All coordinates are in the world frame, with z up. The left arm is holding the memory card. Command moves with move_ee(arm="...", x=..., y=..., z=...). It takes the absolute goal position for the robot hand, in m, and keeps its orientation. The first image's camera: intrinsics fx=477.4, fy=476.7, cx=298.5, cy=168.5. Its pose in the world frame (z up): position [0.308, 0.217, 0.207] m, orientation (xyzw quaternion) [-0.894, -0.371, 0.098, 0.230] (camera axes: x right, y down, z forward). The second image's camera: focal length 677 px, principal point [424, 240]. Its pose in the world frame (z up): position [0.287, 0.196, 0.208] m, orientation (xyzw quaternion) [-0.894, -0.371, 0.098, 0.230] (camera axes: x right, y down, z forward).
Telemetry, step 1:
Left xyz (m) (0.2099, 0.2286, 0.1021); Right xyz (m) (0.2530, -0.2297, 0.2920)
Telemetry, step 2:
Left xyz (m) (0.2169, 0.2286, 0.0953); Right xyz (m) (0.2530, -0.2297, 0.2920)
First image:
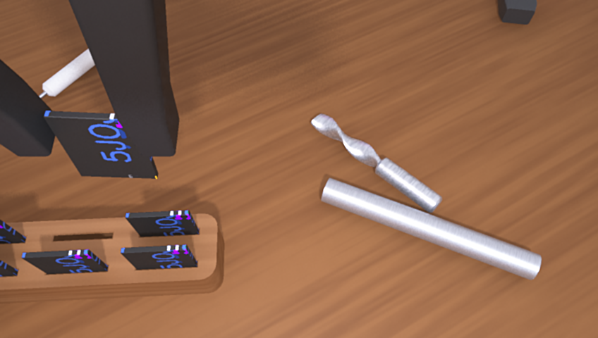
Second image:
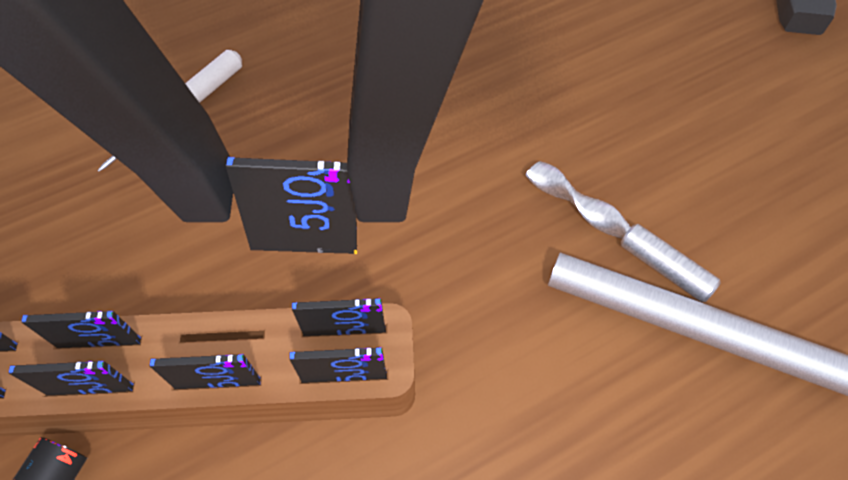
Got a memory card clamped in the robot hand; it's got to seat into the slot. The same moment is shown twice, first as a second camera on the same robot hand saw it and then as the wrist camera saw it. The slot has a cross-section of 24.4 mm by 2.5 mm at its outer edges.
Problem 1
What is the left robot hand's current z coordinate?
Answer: 0.0953 m
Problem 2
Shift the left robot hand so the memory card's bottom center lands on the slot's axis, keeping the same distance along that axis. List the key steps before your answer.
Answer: Now at (0.2169, 0.2286, 0.0953)
Move by (-0.0213, -0.0241, 0.0000)
x: 0.2169 - 0.0213 = 0.1956
y: 0.2286 - 0.0241 = 0.2045
z: 0.0953 + 0.0000 = 0.0953
So: move_ee(arm="left", x=0.1956, y=0.2045, z=0.0953)
